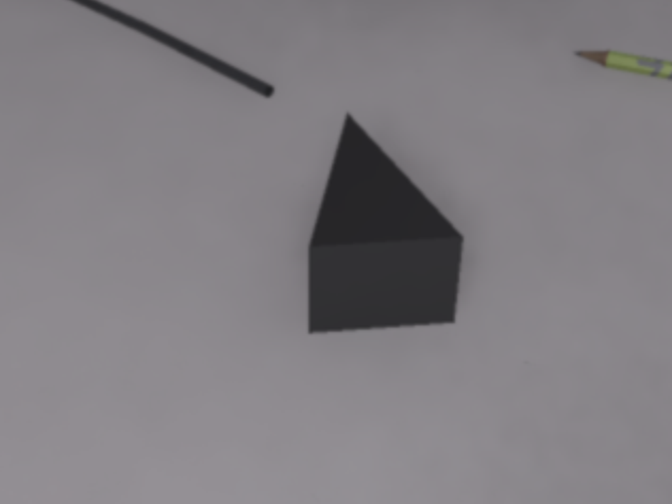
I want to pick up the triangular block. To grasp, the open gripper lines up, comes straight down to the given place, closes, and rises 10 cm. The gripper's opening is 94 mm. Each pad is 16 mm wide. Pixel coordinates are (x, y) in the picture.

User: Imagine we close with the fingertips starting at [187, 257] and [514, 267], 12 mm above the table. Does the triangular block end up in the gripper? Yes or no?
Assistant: Yes
